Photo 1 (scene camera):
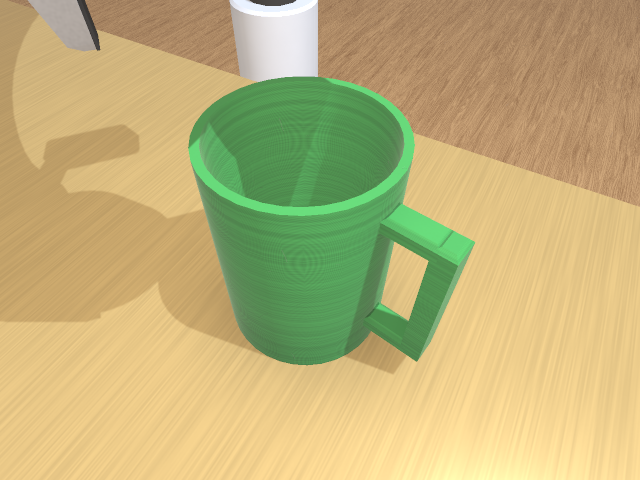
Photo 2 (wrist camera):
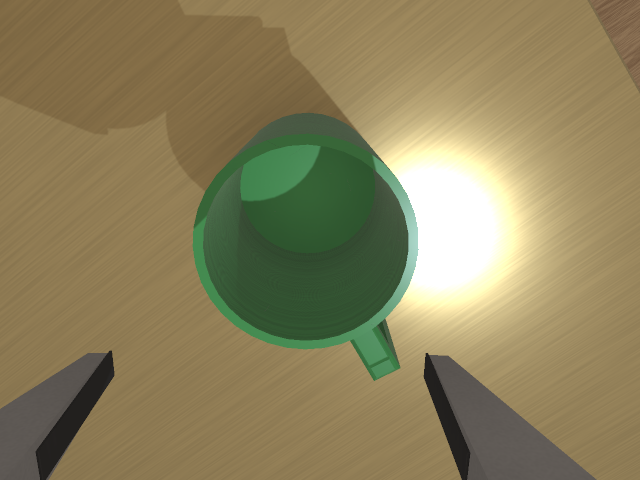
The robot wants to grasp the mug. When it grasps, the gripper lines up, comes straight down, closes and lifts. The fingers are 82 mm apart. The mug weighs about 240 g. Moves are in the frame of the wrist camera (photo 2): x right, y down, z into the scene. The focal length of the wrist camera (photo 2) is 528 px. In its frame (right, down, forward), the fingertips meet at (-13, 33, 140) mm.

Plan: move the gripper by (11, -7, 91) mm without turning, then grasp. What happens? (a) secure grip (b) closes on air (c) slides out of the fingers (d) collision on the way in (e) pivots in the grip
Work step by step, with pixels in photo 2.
Open fingertips: (221, 297) and (409, 299)
Their height above the table: 62 mm
Way in: clear.
The fingers overlap it by 41 mm from their tips.
Width at the pads: 51 mm
Once gripped, the pads press on it head-on.
Weight: about 240 g
Center of mass: (314, 219), 30 mm horizontally from the middle of where it's gripped
The pads can hold that.
Answer: a

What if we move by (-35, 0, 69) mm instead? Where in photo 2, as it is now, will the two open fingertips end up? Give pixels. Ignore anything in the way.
(92, 322) and (300, 323)

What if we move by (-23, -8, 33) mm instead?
(83, 315) and (335, 317)

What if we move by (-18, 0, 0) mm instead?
(45, 363) and (356, 365)
